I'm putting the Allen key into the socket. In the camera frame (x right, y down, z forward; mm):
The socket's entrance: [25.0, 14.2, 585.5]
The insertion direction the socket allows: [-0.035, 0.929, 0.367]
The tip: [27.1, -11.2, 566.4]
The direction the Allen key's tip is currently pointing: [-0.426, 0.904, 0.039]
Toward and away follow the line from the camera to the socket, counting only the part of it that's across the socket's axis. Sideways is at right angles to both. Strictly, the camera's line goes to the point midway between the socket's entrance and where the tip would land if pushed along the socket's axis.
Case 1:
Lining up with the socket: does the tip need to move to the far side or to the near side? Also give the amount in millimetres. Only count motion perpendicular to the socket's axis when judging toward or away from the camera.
Far side, 8.4 mm
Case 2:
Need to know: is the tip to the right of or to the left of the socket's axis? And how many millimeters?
Right, 1.6 mm
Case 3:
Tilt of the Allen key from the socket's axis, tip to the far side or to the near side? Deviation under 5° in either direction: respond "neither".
Near side
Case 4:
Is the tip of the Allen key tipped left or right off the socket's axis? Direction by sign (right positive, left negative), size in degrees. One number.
-22
